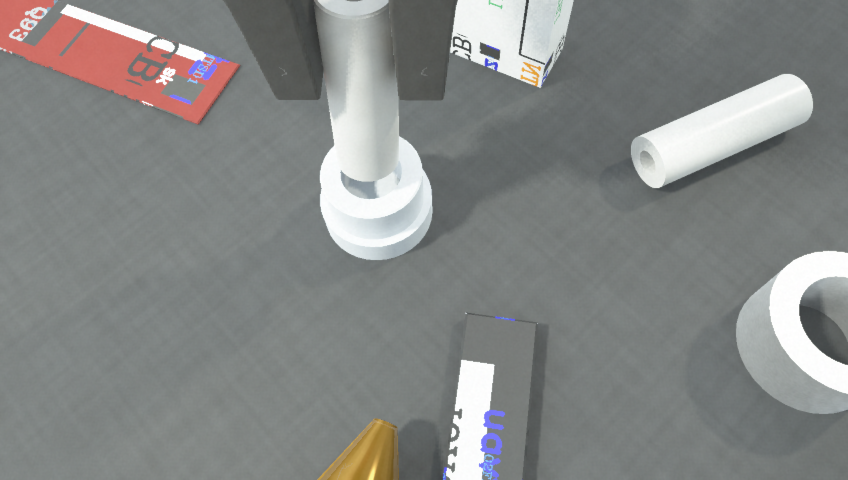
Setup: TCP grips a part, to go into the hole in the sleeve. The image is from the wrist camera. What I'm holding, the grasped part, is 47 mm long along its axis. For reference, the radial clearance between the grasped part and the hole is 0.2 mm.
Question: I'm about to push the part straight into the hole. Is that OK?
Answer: No. Swing the part's rear end 4° left and 4° toward the camera, pivoting on its tip. Then guide it straight in.
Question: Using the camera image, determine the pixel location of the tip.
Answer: [368, 156]
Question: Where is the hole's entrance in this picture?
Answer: [371, 172]
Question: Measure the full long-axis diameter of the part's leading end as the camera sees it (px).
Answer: 62 px
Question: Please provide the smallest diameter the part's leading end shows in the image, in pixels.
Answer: 49 px
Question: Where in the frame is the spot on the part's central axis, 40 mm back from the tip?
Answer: [356, 19]
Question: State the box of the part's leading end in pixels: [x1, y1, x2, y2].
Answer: [336, 132, 399, 181]
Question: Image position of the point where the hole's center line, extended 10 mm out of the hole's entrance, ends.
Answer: [366, 149]
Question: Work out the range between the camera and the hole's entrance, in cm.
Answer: 16.1 cm
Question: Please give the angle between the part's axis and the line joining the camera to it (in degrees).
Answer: 38°
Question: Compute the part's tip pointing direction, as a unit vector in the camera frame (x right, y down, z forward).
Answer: [-0.02, 0.51, 0.86]
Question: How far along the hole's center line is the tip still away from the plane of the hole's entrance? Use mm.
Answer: 6.8 mm
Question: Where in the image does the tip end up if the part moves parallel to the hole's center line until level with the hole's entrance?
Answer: [371, 171]
